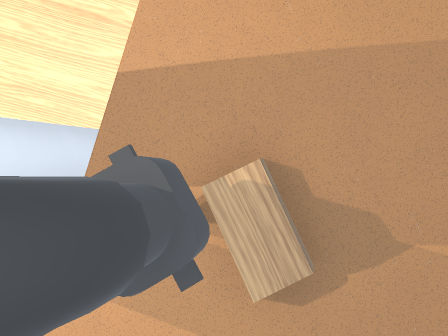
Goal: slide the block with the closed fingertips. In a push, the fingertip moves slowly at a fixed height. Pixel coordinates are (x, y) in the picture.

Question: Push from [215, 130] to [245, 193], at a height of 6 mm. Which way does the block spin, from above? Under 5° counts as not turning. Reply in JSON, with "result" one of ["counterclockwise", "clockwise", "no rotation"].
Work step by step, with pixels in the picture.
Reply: In the picture, it goes mostly down.
The center of mass is at [258, 227].
The push's line passes through the center of mass.
Pushing down, through the center of mass, slides it with almost no turn.
Answer: {"result": "no rotation"}
